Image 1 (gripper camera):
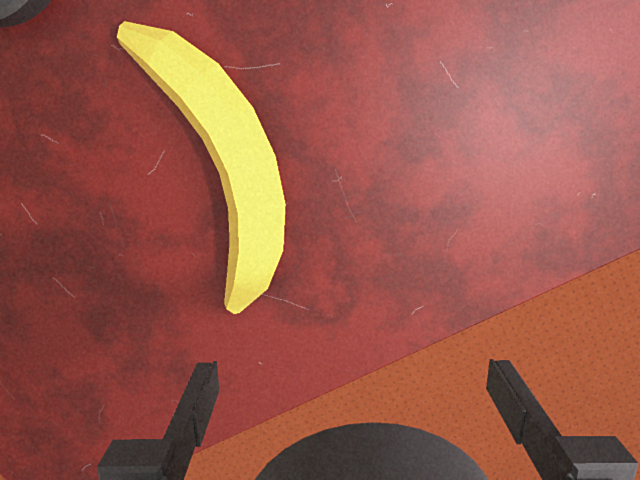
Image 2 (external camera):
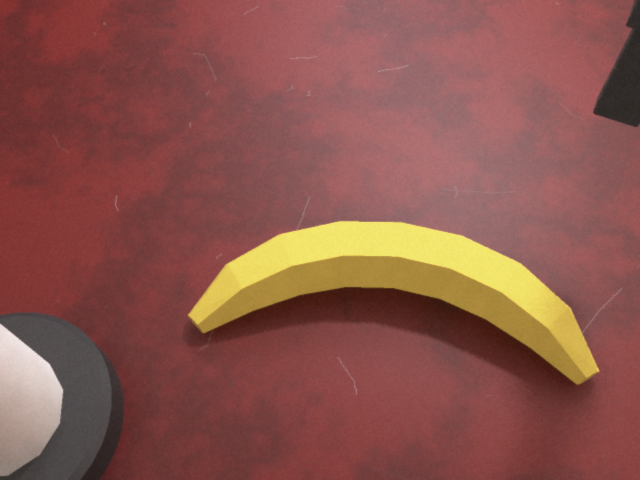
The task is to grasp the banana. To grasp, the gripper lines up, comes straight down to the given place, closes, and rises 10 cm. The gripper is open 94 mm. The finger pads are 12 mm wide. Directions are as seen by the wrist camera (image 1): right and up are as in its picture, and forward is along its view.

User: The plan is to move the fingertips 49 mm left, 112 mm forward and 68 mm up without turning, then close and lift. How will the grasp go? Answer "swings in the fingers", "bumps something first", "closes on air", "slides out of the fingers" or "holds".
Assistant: holds

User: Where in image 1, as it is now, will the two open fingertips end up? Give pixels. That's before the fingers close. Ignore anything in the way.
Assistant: (176, 204) and (335, 203)

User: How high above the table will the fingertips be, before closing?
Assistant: 12 mm

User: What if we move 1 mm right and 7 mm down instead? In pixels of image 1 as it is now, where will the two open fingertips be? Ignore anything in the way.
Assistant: (221, 395) and (490, 393)

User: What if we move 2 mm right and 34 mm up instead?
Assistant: (224, 277) and (493, 275)
